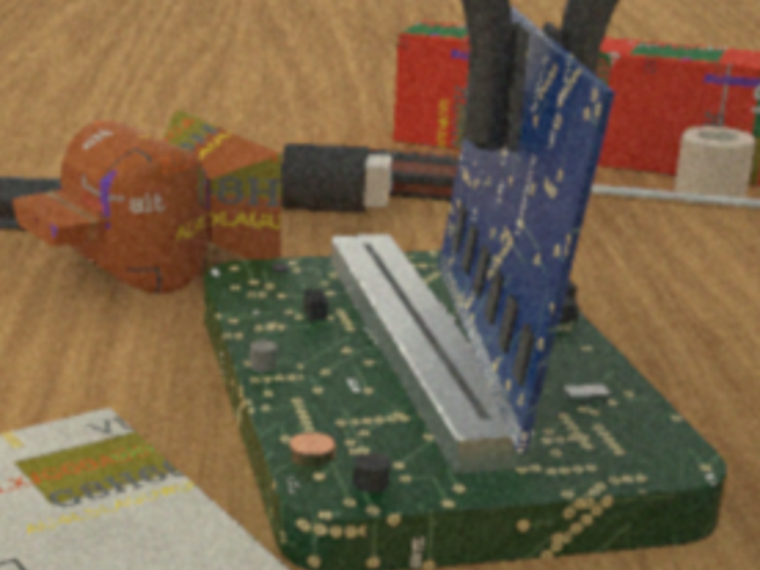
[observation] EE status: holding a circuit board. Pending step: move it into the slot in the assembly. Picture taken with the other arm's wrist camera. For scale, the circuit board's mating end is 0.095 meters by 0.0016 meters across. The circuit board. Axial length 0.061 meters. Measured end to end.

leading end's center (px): [475, 345]
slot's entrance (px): [417, 319]
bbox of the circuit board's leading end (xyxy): [439, 270, 523, 447]
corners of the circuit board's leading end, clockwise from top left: [439, 270], [446, 270], [523, 447], [514, 446]
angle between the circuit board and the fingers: 8°
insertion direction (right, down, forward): [-0.01, 0.88, 0.47]
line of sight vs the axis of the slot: 68°
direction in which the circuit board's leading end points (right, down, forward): [-0.15, 0.89, 0.44]
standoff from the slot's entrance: 1.2 mm
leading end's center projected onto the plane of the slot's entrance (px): [474, 351]
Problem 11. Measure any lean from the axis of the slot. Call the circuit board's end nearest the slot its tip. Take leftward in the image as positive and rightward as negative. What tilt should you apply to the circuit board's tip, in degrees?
-7°
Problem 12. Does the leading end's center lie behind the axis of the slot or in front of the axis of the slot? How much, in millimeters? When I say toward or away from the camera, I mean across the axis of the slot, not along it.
15.0 mm in front
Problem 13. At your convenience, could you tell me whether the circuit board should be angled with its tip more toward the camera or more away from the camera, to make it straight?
Away
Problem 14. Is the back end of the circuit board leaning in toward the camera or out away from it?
away
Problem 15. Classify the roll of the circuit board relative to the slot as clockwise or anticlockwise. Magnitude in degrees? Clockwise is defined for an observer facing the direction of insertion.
8° clockwise
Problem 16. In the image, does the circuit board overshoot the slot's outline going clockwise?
Yes.
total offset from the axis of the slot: 19.2 mm
